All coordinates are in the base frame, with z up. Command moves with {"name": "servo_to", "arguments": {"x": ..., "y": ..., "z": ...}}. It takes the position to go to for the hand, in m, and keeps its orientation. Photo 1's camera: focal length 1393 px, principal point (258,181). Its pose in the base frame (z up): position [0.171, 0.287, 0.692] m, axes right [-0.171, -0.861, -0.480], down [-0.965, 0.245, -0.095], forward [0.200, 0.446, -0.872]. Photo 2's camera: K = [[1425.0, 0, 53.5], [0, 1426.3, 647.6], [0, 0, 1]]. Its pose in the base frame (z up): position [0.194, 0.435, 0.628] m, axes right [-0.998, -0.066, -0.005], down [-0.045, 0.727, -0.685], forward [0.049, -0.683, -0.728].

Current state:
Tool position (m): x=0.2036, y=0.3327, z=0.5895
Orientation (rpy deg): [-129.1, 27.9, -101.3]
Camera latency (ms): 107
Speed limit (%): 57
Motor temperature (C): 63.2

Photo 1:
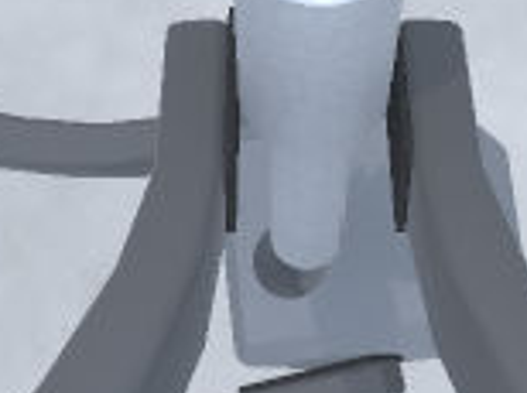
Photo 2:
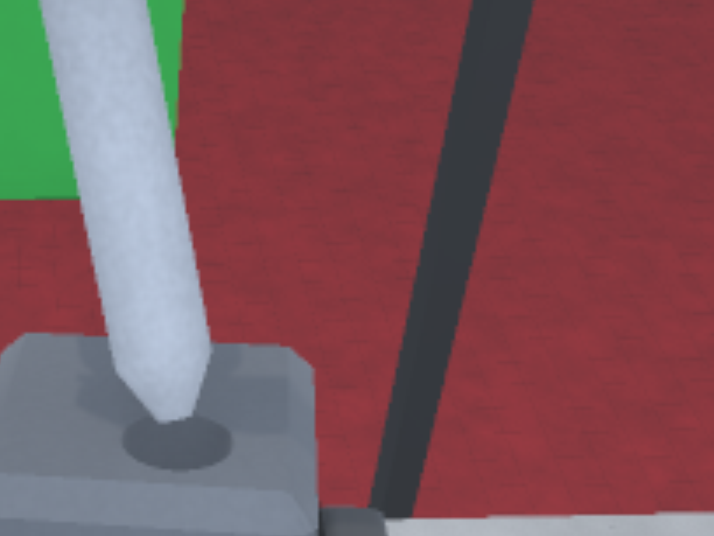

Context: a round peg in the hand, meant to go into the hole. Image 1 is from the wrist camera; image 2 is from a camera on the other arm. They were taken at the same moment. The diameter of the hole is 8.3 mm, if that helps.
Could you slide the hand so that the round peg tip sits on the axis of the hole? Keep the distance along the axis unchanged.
{"name": "servo_to", "arguments": {"x": 0.2034, "y": 0.3348, "z": 0.5898}}
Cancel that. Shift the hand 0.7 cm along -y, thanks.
{"name": "servo_to", "arguments": {"x": 0.2036, "y": 0.3257, "z": 0.5895}}
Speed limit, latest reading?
57%
